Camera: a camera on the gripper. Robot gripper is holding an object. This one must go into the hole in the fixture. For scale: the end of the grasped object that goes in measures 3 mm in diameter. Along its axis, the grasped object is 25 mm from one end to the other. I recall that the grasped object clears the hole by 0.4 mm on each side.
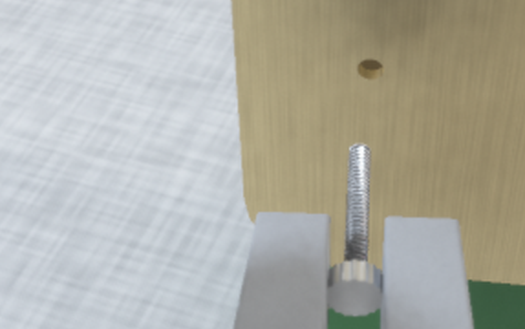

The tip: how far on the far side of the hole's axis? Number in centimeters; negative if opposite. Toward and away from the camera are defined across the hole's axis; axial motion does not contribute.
0.44
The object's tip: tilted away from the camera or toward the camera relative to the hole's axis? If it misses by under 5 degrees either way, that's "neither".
neither
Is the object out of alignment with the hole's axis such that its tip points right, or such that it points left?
left
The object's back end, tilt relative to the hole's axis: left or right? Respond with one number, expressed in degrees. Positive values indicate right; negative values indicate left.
4
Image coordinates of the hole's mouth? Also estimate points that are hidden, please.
(370, 69)
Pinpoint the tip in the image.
(359, 150)
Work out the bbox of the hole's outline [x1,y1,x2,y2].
[357, 59, 383, 79]
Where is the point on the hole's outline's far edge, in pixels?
(369, 79)
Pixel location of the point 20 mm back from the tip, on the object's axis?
(355, 266)
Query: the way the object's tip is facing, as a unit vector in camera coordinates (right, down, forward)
[0.03, -0.65, 0.76]
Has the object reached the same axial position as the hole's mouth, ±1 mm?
no
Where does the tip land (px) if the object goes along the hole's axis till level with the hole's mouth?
(367, 92)
